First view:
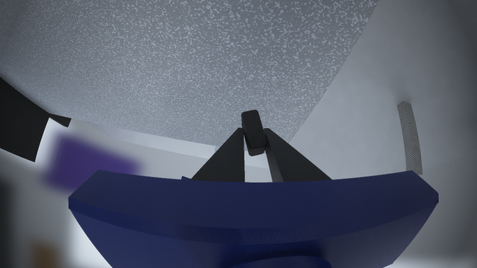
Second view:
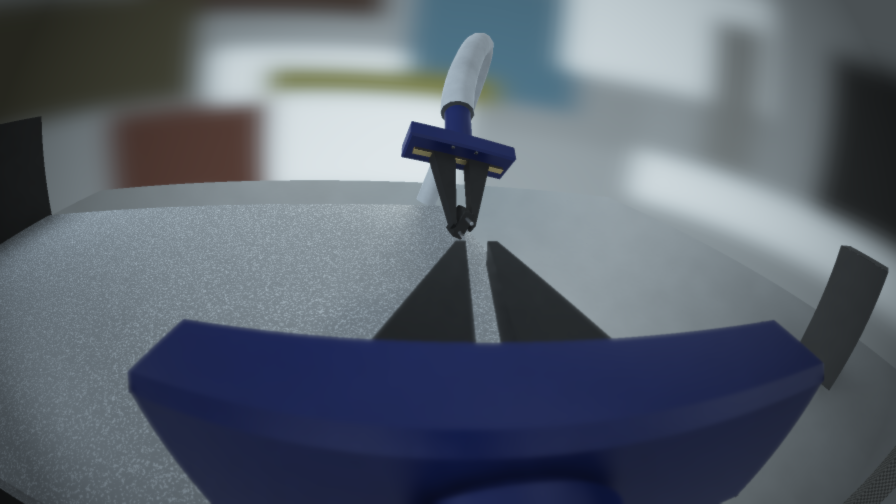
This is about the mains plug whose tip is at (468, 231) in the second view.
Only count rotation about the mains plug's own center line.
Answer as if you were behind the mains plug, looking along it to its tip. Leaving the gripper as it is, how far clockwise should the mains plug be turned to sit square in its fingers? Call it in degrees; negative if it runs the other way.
14
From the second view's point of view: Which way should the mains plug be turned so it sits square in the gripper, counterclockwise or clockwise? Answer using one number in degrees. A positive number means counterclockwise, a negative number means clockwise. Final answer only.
14
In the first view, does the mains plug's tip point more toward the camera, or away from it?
Away
